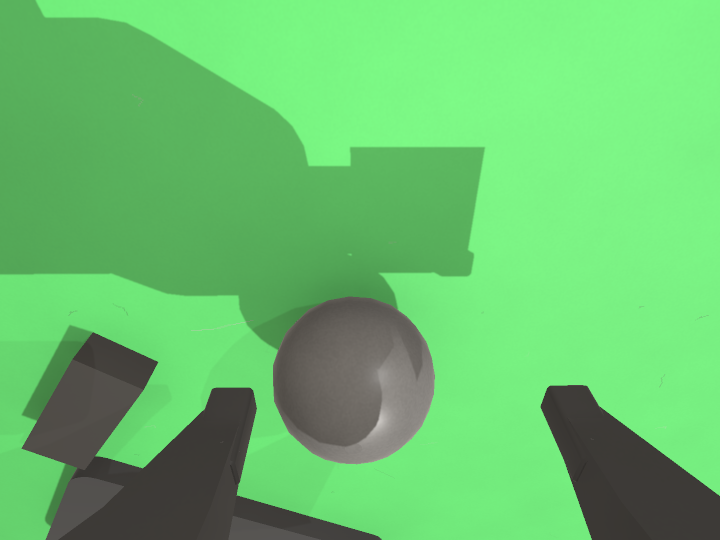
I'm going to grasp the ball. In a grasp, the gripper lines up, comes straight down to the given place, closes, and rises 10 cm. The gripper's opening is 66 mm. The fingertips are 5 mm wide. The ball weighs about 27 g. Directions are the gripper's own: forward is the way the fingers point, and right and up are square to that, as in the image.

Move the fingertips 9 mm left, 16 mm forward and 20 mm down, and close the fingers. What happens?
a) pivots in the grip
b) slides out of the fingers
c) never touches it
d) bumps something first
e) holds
e

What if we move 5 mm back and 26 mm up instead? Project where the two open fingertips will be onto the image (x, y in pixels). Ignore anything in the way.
(232, 323) and (585, 321)

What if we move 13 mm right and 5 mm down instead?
(312, 412) and (590, 410)
